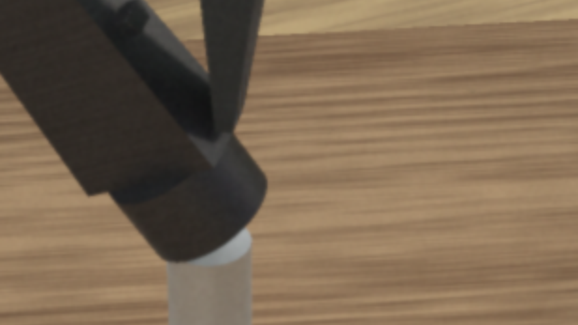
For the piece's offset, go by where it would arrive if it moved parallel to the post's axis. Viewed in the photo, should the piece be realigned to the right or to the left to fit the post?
Left
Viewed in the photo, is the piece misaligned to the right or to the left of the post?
Right
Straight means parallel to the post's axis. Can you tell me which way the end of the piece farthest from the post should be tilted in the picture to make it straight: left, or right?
Right
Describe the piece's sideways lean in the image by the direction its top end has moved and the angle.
Left, 32°
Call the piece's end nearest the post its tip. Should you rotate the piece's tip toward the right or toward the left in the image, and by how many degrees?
Toward the left, 32°
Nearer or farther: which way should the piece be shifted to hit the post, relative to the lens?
Farther
